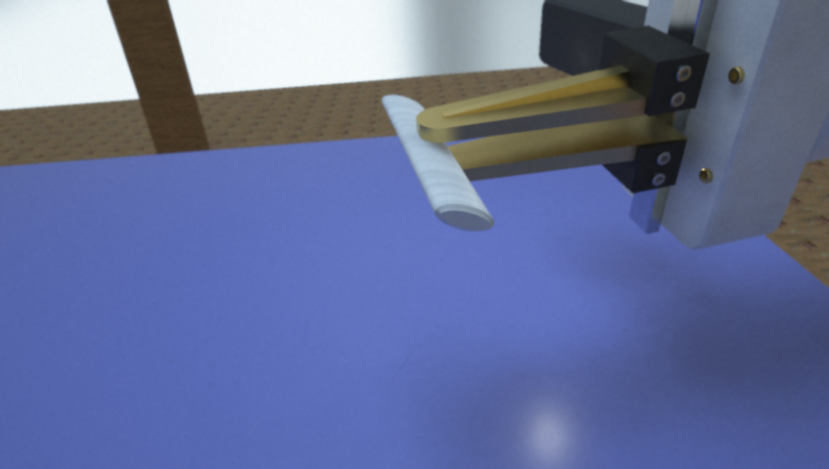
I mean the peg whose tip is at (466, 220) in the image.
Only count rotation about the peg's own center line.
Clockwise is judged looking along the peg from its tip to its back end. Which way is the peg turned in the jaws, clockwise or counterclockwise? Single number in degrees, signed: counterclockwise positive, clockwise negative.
-30

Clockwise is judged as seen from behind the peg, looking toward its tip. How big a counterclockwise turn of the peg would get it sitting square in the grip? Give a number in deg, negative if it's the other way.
-30

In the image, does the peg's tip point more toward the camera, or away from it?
toward
